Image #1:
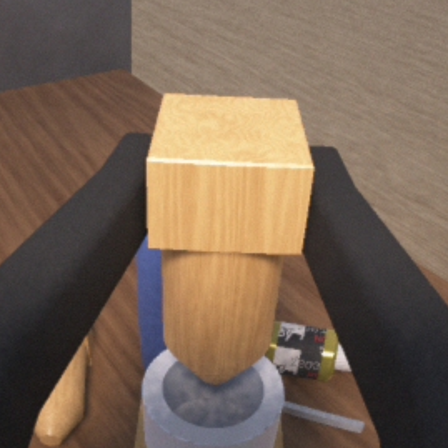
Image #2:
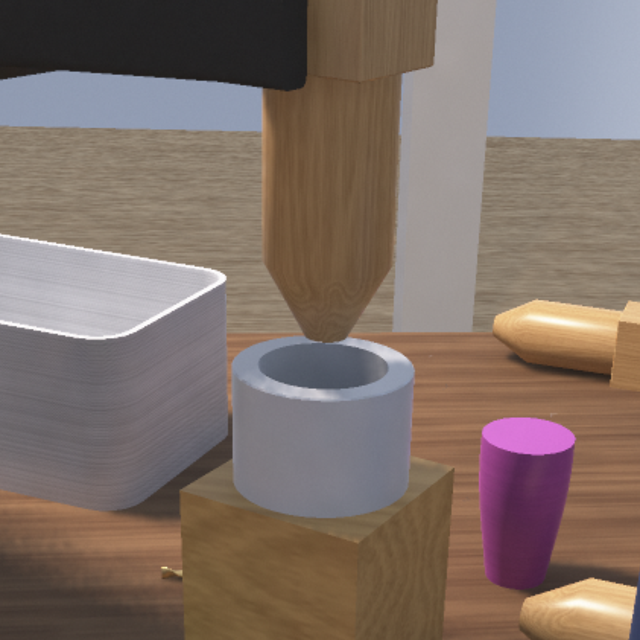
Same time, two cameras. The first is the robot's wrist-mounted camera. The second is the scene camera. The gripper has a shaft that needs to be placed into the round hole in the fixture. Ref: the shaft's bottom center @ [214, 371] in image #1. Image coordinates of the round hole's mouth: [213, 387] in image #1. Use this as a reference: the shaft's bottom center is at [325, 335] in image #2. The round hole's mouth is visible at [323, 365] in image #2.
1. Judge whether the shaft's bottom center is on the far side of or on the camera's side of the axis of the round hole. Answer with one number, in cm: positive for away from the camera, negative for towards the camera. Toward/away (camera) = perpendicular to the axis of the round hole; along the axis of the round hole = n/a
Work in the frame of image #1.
0.1
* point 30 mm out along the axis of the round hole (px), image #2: [326, 239]
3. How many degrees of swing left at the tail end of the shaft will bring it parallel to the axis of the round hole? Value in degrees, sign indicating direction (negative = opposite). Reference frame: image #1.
0
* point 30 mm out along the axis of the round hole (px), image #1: [218, 322]
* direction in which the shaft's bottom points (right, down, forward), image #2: [-0.06, 0.88, 0.46]
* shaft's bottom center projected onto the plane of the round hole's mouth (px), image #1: [213, 386]
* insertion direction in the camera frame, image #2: [-0.05, 0.88, 0.47]
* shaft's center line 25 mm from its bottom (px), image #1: [218, 314]
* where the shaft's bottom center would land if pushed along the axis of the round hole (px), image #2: [325, 365]
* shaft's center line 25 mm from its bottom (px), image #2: [328, 228]
